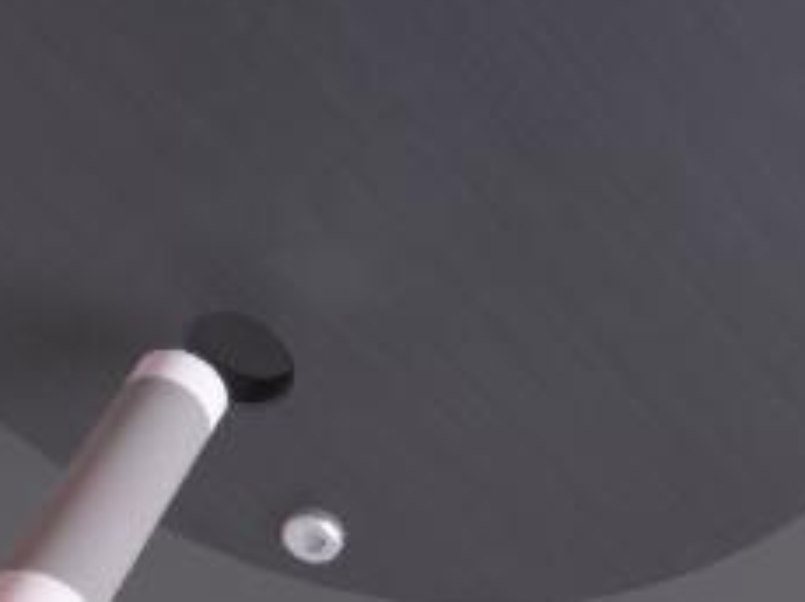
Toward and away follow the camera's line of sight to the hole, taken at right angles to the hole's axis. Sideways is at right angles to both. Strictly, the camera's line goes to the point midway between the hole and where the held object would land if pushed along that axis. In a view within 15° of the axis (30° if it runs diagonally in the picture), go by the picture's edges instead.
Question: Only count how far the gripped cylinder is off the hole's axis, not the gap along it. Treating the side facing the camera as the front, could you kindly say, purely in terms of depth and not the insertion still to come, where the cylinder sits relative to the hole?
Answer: In front of it
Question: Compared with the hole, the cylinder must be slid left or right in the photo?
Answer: Right
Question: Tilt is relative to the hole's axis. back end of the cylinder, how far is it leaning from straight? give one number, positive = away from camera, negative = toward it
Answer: +1.8°
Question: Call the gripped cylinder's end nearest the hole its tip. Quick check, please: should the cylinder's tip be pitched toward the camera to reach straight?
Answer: No
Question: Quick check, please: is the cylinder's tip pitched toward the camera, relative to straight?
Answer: Yes
